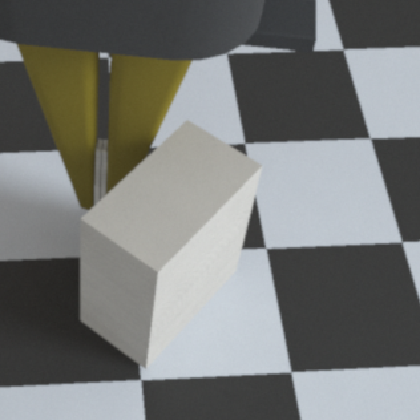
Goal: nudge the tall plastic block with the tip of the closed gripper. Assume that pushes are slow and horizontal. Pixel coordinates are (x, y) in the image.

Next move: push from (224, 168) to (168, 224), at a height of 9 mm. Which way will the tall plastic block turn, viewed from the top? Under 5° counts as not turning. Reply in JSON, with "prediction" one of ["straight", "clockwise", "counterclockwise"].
{"prediction": "counterclockwise"}
